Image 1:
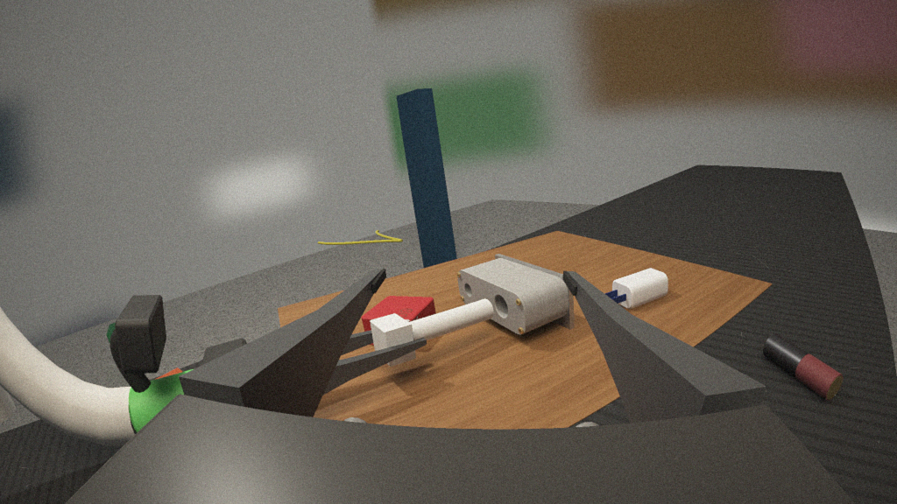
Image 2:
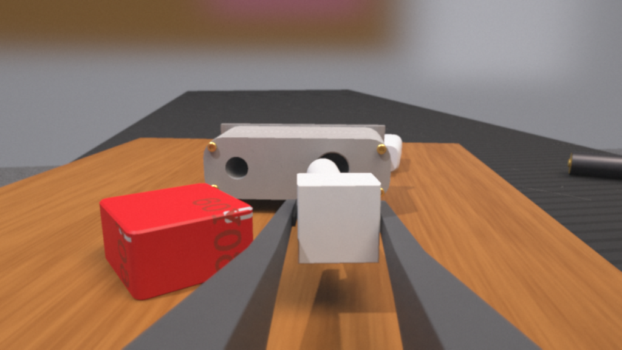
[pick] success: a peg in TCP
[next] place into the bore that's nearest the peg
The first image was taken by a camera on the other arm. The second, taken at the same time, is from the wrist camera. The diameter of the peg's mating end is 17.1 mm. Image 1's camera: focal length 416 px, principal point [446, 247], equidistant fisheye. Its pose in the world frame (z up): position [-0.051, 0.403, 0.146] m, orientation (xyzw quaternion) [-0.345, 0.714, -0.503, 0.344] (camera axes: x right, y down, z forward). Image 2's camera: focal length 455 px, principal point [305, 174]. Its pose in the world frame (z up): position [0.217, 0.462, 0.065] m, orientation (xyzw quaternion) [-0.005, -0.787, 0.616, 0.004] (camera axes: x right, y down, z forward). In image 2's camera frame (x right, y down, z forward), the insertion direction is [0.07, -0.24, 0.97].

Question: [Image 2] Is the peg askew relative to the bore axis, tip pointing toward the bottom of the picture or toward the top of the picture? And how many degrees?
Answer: 4 deg down

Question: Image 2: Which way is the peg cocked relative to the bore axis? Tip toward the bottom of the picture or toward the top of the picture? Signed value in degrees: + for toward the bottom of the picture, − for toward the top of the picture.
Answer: 4

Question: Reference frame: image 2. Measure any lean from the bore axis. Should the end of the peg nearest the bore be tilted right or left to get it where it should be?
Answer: right

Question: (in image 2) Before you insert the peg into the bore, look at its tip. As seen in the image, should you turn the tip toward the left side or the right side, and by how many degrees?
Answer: The right side, 5 degrees

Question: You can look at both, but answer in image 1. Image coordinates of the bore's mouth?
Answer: [501, 306]

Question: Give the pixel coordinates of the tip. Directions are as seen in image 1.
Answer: [488, 308]

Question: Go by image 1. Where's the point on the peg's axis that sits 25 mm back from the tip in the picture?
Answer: [463, 317]

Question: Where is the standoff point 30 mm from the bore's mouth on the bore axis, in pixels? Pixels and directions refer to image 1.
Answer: [469, 318]

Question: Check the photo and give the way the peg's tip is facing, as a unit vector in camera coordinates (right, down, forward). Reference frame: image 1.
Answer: [0.84, -0.19, 0.50]

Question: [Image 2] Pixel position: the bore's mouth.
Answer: [332, 169]

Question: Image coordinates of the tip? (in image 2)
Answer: [322, 174]

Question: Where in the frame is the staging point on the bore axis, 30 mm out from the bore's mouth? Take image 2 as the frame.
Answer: [331, 183]

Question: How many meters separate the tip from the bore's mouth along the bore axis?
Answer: 0.009 m

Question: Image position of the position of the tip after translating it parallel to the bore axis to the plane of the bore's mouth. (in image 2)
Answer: [323, 170]

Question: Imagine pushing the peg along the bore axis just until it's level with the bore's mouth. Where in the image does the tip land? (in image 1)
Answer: [497, 305]
